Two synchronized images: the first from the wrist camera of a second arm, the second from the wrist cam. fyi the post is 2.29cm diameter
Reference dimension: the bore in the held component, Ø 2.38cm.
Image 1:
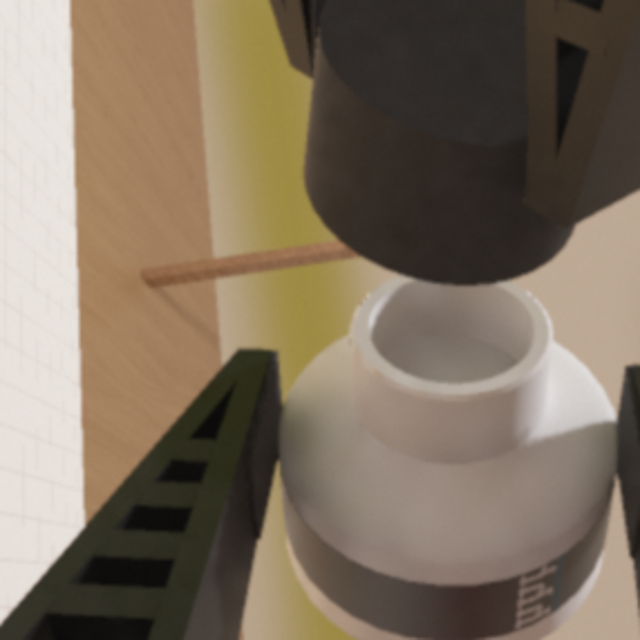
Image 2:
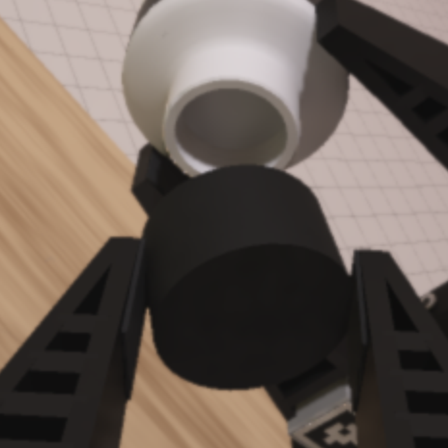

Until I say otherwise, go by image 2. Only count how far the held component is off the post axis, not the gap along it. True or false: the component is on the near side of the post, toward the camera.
False
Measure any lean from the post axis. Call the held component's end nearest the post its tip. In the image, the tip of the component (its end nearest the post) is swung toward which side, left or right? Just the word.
left
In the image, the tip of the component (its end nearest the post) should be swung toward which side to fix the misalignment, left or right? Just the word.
right
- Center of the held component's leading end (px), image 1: (442, 182)
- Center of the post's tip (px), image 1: (451, 325)
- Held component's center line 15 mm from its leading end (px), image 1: (470, 59)
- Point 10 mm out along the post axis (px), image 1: (454, 253)
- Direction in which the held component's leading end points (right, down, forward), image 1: [-0.15, 0.72, 0.67]
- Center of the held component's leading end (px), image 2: (233, 237)
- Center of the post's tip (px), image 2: (230, 136)
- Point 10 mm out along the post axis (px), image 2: (227, 172)
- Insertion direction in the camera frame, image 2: [0.03, -0.55, 0.84]
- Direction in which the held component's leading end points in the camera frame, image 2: [-0.20, -0.55, 0.81]
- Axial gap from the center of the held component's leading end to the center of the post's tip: 21 mm
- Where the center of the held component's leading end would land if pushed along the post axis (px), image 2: (239, 153)
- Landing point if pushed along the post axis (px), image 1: (437, 346)
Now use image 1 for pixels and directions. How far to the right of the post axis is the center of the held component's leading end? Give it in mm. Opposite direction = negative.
-1
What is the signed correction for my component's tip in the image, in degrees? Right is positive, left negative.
9°
